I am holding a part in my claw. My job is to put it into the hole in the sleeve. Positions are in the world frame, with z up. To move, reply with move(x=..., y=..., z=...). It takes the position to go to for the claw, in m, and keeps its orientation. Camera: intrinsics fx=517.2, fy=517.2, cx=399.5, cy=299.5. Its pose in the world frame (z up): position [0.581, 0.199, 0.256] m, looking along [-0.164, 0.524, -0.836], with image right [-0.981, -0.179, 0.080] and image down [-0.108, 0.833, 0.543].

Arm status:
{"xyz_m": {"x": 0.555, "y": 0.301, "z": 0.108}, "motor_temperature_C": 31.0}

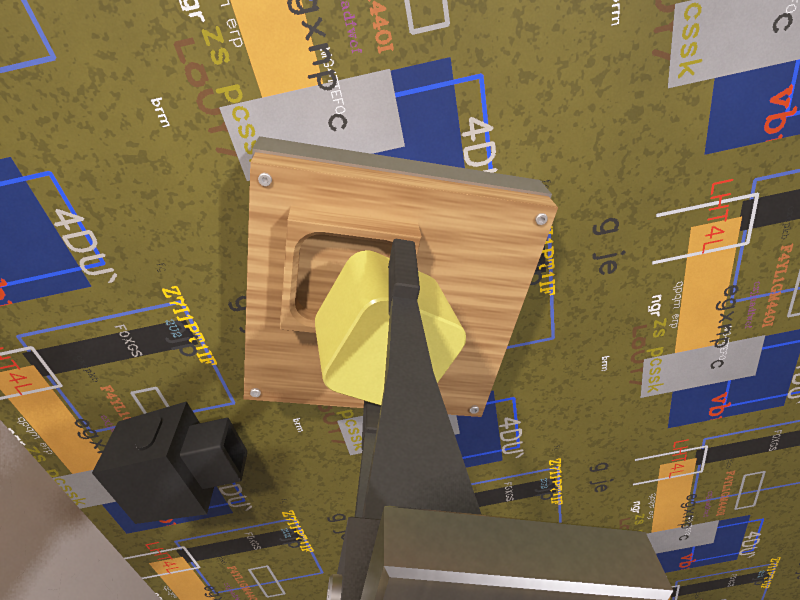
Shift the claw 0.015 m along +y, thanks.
move(x=0.555, y=0.316, z=0.108)
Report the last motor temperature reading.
31.0 C
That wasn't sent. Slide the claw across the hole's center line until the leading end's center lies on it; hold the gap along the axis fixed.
move(x=0.566, y=0.303, z=0.108)
